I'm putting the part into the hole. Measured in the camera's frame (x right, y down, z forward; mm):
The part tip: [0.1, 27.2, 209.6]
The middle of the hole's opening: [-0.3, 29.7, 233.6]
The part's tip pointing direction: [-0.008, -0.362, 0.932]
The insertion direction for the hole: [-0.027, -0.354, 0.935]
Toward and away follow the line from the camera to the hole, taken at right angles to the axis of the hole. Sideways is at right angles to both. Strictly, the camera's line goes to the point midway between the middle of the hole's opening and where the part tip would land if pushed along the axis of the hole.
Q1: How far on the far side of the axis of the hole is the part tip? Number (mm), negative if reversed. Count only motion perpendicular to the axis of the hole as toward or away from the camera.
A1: -10.9

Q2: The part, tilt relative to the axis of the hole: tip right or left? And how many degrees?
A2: right, 1.1°

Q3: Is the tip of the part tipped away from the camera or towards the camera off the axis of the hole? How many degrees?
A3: towards, 0.4°
